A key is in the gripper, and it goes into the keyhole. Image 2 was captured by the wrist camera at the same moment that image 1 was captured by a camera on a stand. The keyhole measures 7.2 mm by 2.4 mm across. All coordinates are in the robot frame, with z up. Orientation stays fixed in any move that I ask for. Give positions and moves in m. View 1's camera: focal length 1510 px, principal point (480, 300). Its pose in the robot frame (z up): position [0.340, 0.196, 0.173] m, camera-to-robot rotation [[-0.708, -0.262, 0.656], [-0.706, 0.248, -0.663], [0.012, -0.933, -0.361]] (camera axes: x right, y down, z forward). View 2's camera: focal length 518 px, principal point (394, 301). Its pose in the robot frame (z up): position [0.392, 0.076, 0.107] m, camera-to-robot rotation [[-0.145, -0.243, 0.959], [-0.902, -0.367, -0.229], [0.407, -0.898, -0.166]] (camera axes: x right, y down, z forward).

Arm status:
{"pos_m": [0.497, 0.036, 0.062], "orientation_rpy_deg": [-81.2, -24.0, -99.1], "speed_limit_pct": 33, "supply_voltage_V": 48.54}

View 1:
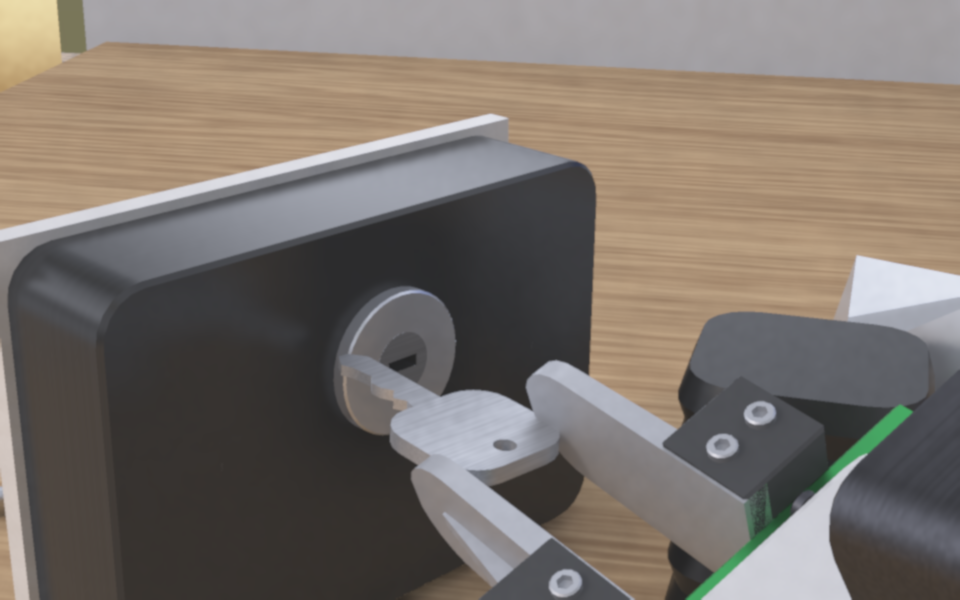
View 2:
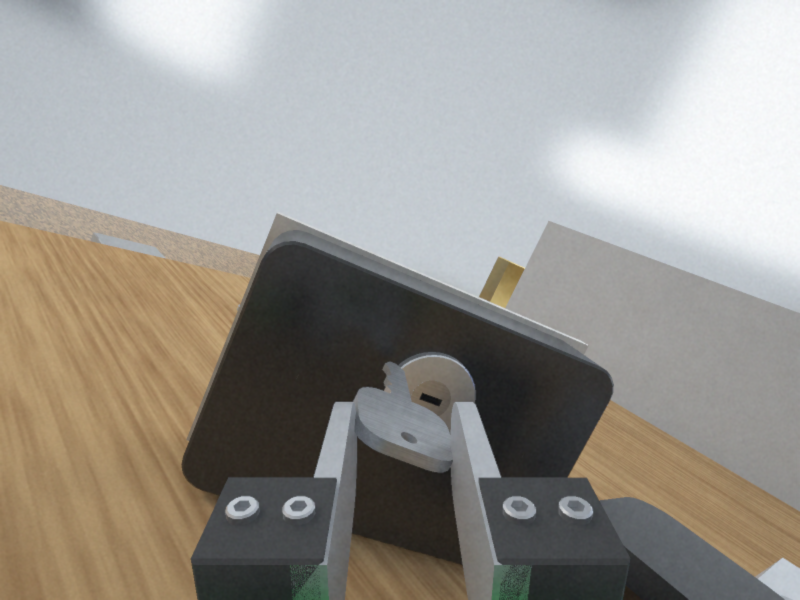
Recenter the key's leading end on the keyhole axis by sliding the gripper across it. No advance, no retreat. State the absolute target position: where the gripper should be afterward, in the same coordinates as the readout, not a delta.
[0.497, 0.019, 0.055]
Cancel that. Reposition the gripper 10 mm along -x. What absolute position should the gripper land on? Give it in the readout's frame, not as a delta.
[0.487, 0.036, 0.062]
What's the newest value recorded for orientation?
[-81.2, -24.0, -99.1]
